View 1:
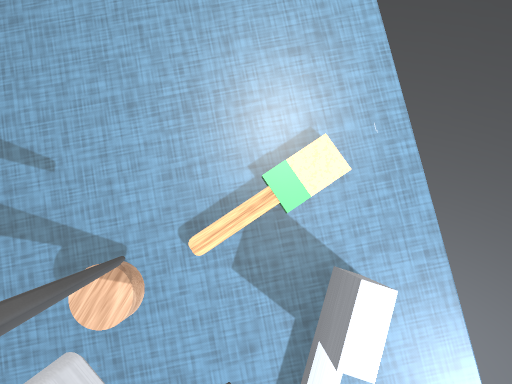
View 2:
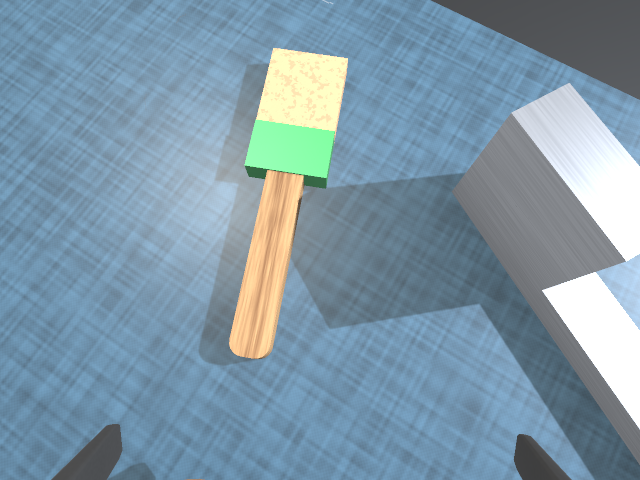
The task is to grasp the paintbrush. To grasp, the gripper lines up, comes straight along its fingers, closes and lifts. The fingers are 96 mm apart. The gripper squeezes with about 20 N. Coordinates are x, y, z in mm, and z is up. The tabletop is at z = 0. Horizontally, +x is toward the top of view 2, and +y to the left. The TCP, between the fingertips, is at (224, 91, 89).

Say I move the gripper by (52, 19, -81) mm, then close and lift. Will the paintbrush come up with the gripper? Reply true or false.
true

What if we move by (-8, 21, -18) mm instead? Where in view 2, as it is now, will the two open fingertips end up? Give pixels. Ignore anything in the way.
(72, 457) and (416, 466)

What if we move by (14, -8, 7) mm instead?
(149, 380) and (554, 390)

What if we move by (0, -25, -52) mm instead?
(255, 414) and (521, 421)

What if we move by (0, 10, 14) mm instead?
(41, 449) and (496, 460)

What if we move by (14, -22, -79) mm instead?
(257, 373) and (481, 379)

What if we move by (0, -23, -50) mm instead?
(248, 415) and (519, 422)

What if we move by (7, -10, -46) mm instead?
(211, 396) and (484, 403)
